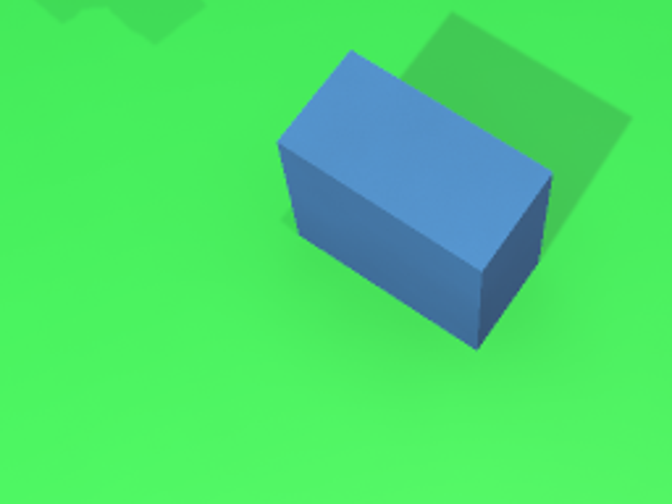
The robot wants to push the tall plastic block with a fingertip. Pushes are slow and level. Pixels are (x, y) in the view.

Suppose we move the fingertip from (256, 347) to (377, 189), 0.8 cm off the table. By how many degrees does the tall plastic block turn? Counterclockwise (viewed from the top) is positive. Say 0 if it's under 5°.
-57
